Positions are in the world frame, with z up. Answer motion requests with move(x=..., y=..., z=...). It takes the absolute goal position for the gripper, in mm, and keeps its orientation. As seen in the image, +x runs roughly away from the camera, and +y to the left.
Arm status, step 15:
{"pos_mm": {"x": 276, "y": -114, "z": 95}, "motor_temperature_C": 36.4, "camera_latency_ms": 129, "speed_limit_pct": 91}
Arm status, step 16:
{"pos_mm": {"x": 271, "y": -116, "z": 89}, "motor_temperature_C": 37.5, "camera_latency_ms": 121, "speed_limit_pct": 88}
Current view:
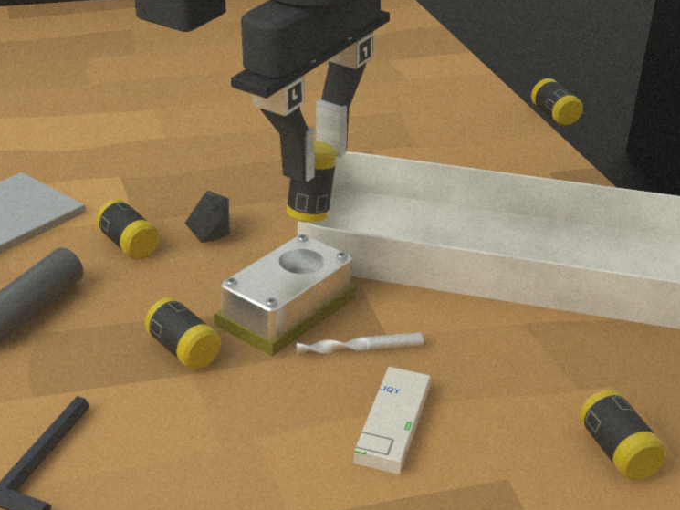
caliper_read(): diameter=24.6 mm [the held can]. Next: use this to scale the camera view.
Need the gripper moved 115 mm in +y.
move(x=271, y=-1, z=89)
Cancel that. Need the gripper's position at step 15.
{"x": 276, "y": -114, "z": 95}
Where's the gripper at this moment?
{"x": 271, "y": -116, "z": 89}
